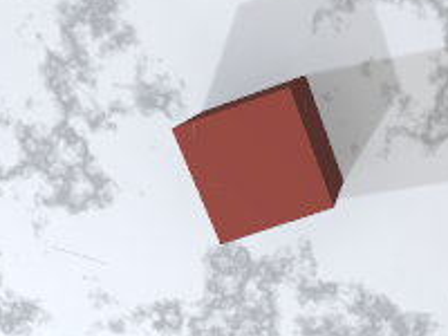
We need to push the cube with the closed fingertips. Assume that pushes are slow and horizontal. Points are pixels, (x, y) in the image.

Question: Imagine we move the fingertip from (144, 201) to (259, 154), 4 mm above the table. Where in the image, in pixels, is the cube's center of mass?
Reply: (264, 157)

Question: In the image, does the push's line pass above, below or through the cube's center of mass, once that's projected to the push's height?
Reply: Through it

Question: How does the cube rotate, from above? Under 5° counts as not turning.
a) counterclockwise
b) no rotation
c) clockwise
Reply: b
